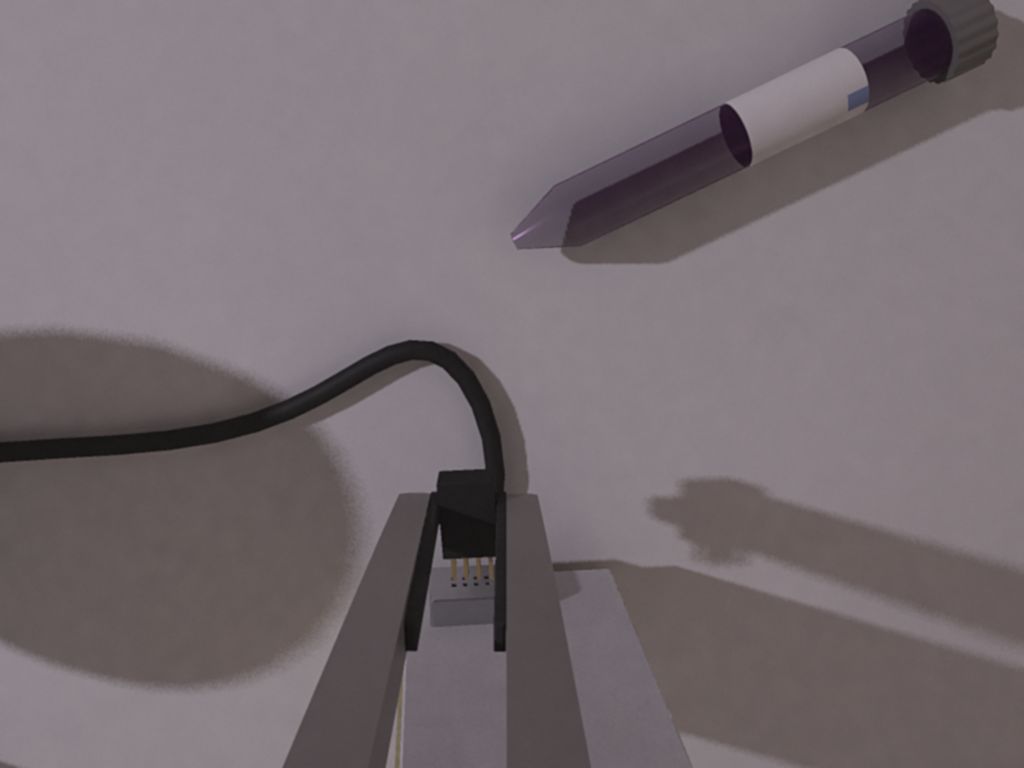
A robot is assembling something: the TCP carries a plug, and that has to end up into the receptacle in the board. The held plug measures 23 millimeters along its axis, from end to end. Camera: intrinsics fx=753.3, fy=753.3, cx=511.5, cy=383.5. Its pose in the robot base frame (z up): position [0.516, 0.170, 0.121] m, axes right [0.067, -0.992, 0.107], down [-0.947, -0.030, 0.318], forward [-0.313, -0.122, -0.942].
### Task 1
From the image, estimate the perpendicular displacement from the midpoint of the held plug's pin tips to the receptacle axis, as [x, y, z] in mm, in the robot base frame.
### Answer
[0.0, -0.2, -15.2]
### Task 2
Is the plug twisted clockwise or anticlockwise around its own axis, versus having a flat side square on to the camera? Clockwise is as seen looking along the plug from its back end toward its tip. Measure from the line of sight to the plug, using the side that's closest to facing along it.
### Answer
clockwise
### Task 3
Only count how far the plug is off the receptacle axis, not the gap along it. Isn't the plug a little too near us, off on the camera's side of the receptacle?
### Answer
Yes
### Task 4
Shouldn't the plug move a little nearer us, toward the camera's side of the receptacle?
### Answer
No
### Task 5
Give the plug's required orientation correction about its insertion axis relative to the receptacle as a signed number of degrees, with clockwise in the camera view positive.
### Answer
-6°
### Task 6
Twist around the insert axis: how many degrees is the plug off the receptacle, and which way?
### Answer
6°, clockwise
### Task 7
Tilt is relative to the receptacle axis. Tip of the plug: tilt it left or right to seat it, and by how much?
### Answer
Left by 3°
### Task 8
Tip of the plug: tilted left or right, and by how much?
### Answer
Right by 3°
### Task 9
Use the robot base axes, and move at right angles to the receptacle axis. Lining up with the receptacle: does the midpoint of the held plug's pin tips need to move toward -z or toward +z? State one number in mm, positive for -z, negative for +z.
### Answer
15.2
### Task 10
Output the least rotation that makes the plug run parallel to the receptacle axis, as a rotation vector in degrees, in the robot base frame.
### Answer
[0, 0, -3]
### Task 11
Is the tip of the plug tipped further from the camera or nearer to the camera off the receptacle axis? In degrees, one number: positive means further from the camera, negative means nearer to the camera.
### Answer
0
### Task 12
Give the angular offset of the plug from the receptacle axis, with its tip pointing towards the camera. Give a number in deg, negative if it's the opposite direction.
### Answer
0
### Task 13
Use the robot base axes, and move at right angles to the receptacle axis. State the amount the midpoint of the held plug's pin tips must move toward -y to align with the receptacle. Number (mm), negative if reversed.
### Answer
0.2
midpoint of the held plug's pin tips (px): (473, 575)
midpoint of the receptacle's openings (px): (470, 581)
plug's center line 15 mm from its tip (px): (468, 511)
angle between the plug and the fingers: 90°
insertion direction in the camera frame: [-0.01, 0.95, 0.32]
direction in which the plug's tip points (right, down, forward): [0.05, 0.94, 0.33]
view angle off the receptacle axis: 57°
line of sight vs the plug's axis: 57°
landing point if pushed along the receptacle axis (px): (473, 621)
